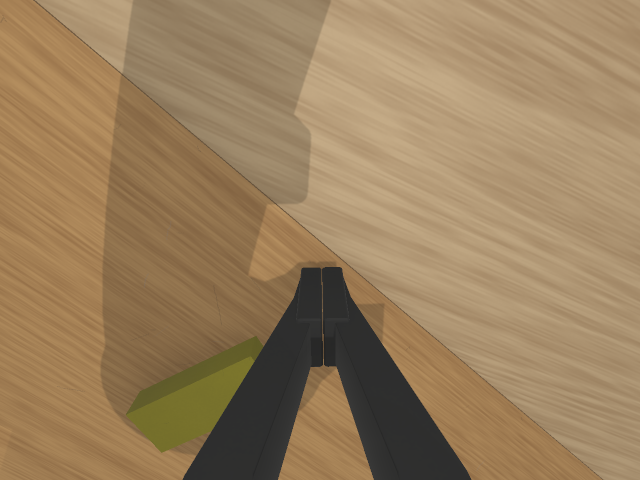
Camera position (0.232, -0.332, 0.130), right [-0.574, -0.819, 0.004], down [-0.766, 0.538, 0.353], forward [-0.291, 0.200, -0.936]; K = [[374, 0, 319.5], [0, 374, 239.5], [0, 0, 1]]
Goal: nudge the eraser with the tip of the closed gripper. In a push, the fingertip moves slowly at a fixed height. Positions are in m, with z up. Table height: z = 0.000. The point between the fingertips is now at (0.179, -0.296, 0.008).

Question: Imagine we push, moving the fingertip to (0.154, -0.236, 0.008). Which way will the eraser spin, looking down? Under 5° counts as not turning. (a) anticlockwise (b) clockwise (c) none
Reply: b

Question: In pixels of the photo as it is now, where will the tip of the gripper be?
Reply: (239, 404)

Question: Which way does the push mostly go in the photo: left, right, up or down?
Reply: down

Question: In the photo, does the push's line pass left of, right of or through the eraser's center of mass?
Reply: Right of it

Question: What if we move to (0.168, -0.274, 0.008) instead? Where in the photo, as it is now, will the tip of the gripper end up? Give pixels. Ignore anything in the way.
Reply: (290, 335)
